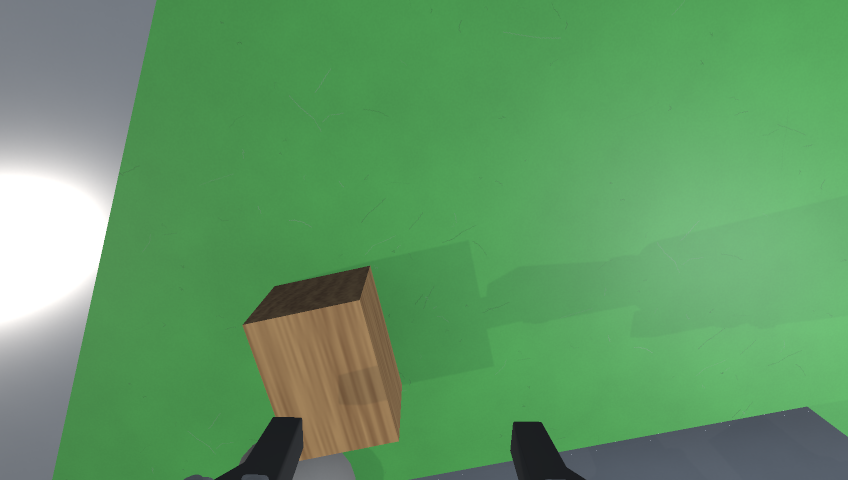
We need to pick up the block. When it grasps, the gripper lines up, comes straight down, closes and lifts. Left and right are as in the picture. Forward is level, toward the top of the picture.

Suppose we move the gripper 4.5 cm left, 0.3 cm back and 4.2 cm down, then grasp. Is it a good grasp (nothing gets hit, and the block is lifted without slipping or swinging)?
No.

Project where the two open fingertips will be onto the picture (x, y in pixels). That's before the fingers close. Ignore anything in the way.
(218, 372) and (383, 375)
